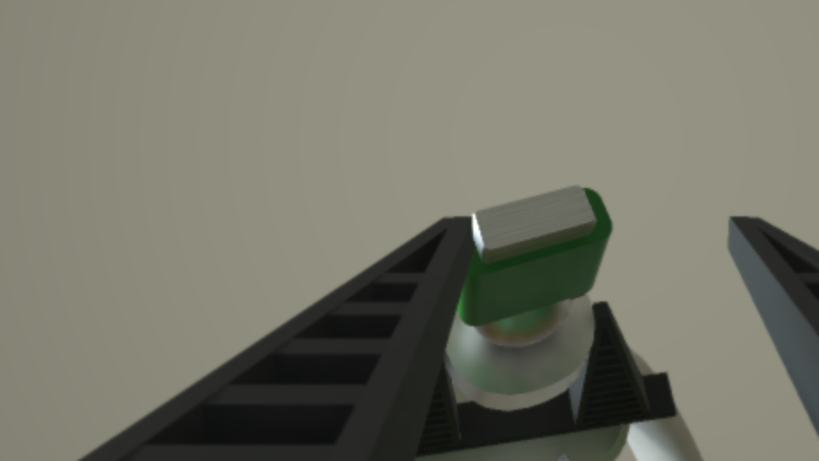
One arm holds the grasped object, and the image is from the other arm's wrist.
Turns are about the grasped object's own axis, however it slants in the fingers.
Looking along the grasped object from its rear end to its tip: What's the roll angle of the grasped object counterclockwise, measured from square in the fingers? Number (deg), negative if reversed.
-11

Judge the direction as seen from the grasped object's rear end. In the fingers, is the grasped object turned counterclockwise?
no
